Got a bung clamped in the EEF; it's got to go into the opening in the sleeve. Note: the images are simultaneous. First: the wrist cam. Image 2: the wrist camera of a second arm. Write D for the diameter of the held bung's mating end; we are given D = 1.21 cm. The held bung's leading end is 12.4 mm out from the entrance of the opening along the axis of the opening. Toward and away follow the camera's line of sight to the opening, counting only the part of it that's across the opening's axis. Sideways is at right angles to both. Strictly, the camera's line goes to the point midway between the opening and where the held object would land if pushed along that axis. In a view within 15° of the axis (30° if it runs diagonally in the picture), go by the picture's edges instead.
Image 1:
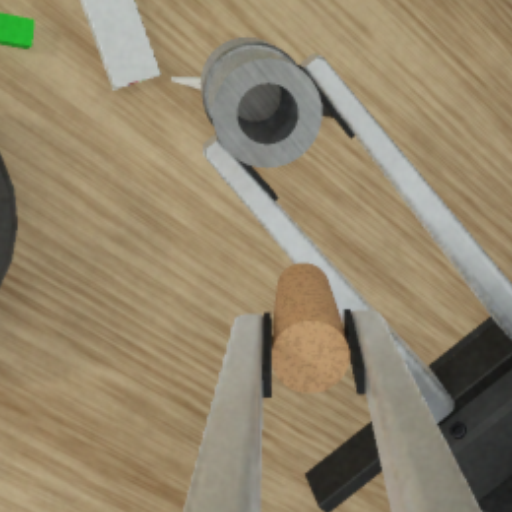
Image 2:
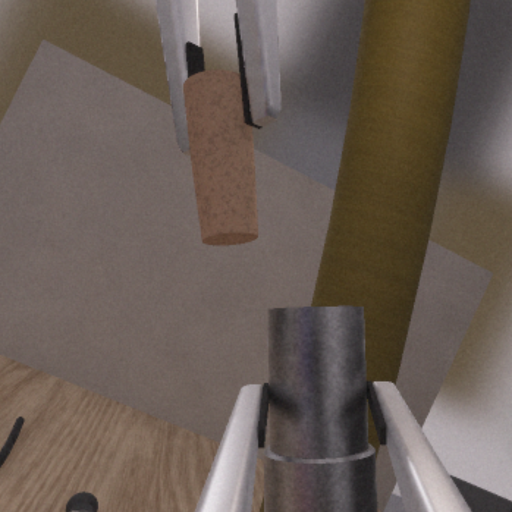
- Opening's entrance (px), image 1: (267, 114)
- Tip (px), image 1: (303, 287)
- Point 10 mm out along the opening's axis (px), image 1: (273, 121)
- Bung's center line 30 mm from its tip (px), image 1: (310, 354)
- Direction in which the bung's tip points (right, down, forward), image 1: [-0.01, -0.23, 0.97]
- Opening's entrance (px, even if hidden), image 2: (315, 308)
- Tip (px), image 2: (230, 239)
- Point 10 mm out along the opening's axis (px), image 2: (314, 266)
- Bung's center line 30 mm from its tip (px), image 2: (216, 90)
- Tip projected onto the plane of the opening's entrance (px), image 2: (231, 305)
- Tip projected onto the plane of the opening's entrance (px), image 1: (294, 266)

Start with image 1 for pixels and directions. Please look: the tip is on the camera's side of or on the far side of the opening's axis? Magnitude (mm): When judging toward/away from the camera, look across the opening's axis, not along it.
Far side, 32.7 mm

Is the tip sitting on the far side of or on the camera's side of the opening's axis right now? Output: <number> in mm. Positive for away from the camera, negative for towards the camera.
32.7

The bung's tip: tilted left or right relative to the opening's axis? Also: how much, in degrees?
Right, 6°

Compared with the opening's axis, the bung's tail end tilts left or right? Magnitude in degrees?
Left, 6°

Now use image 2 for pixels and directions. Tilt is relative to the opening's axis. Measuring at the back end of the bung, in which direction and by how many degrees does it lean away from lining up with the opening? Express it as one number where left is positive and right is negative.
+5°

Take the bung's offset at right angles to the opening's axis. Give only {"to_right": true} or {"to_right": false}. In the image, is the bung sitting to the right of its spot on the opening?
{"to_right": false}

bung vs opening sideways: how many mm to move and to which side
17.5 mm, right
